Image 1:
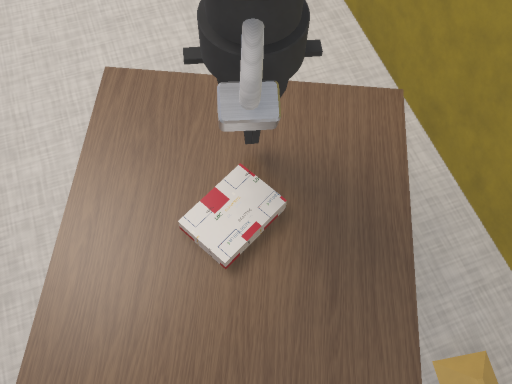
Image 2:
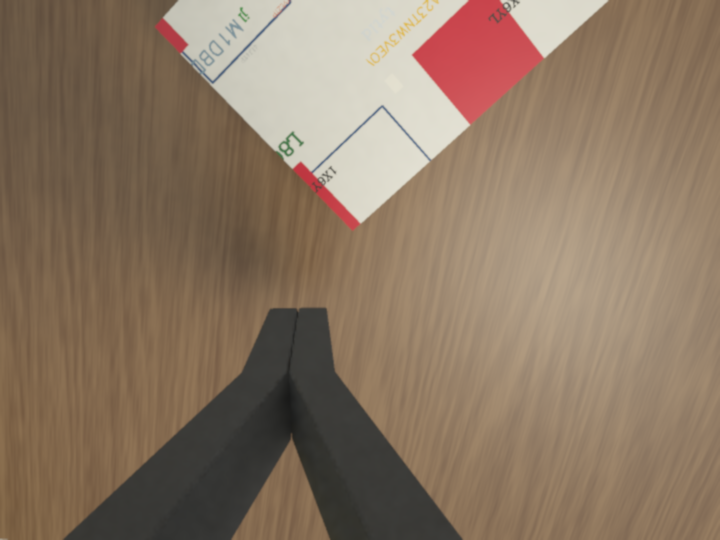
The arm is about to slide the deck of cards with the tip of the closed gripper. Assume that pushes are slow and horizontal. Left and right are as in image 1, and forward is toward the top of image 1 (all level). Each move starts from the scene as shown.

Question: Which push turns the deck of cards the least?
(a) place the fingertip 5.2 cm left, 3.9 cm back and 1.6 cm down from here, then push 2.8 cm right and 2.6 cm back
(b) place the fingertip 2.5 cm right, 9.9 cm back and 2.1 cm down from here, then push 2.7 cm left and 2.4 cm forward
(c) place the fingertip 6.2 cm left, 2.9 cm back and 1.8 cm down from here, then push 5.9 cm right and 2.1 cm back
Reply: (a)
